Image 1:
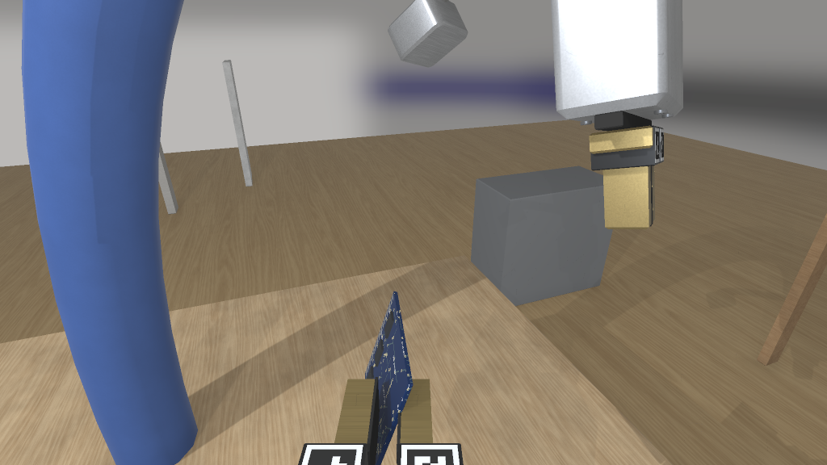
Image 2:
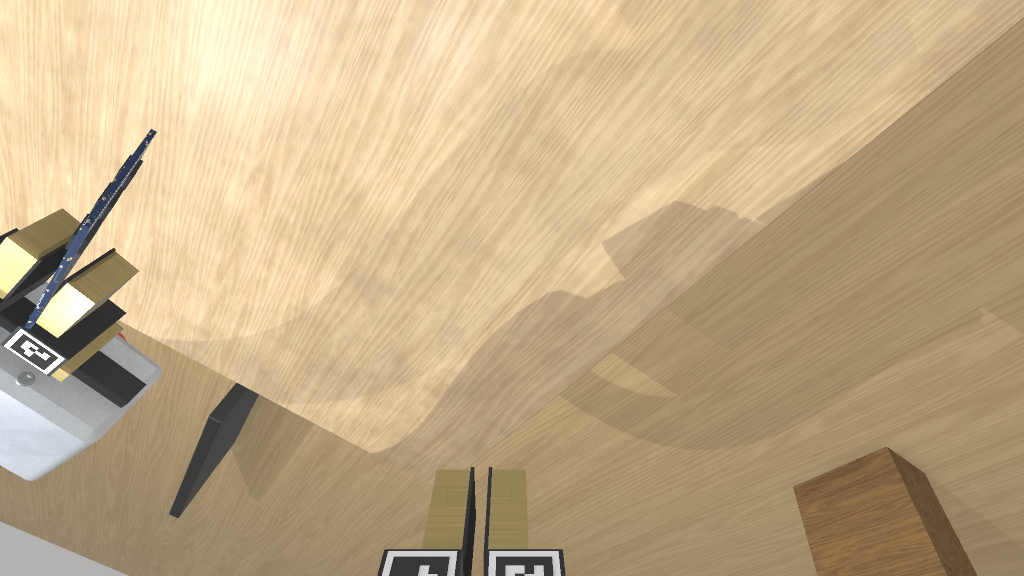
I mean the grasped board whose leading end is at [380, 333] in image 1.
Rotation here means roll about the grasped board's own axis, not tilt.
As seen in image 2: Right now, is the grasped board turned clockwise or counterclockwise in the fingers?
counterclockwise

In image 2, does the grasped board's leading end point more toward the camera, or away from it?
toward

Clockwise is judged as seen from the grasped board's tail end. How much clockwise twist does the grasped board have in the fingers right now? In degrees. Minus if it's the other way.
+18
